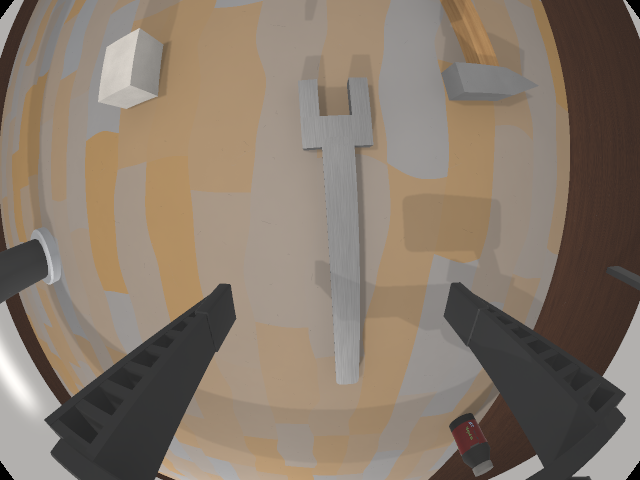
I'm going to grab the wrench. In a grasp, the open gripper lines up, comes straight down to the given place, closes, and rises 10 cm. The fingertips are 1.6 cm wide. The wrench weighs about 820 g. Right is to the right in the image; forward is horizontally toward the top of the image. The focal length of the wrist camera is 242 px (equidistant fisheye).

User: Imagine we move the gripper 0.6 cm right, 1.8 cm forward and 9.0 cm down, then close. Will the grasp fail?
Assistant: No.

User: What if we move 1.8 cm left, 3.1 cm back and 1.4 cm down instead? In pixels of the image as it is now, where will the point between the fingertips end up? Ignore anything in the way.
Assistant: (308, 340)

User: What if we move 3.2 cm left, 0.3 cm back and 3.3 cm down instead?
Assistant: (285, 281)
